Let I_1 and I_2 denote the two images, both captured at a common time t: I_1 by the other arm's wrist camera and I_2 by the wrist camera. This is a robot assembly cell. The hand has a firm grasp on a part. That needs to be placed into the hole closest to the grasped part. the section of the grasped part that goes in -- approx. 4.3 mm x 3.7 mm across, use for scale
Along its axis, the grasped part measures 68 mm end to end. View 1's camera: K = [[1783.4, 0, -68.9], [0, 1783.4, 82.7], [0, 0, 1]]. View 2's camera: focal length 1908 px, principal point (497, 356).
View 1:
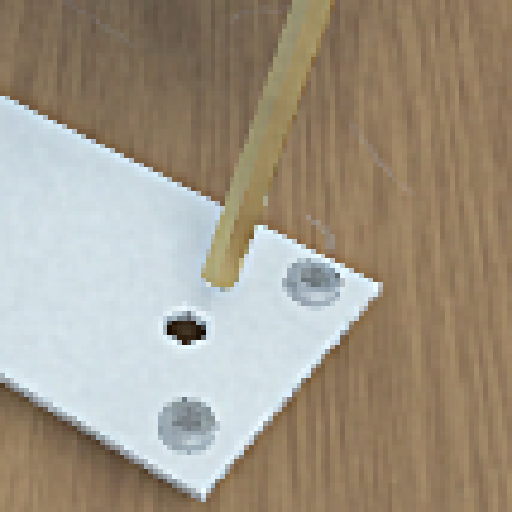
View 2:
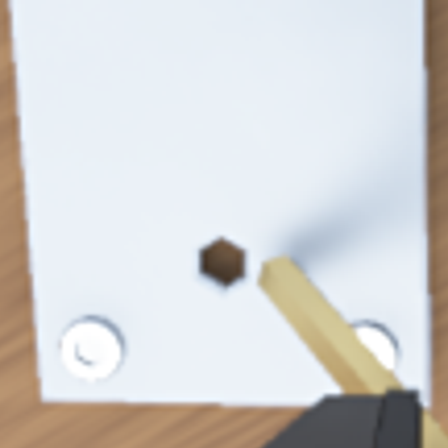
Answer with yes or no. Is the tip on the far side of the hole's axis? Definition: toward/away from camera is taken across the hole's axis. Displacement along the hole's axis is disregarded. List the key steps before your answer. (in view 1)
View 1: tip at (218, 281), hole at (185, 323)
View 2: tip at (278, 276), hole at (222, 264)
Let g be the gap along the axis, d the offset away from view 1's camera, and s the offset to the right in view 1
s ≈ 2.9 mm
In view 1 it looks 5.0 mm out along the axis: 0.68 g + 0.73 d - 0.01 s = 5.0
In view 2 it looks -2.2 mm out along the axis: 0.33 g - 0.86 d + 0.38 s = -2.2
Solving: g = 2.3 mm, d = 4.7 mm
So: yes
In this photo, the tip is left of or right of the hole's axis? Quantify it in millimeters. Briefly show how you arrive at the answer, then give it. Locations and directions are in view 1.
Tip at (218, 281), hole at (185, 323)
Gap along the axis ≈ 2.3 mm
Pushed straight in, it lands at (216, 296)
Its miss has a component of 27.1 px right
Scale that way ≈ 9.32 px/mm
Offset = 27.1 / 9.32 = 2.9 mm
So: right, 2.9 mm
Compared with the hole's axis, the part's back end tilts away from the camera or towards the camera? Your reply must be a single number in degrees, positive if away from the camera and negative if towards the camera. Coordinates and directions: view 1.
20
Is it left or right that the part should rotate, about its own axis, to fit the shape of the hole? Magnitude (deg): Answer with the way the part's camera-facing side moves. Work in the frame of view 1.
right, 18 degrees
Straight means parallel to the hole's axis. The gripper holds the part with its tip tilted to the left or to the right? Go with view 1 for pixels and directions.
The tip is tilted to the left.
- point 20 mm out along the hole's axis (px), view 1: (200, 188)
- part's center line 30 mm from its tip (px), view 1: (304, 29)
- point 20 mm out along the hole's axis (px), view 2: (172, 330)
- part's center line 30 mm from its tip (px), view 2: (367, 381)
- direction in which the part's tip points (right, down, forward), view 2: [-0.33, -0.30, 0.90]
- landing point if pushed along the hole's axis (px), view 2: (282, 269)
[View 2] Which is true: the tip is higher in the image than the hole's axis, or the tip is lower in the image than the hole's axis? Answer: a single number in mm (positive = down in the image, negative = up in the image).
0.4
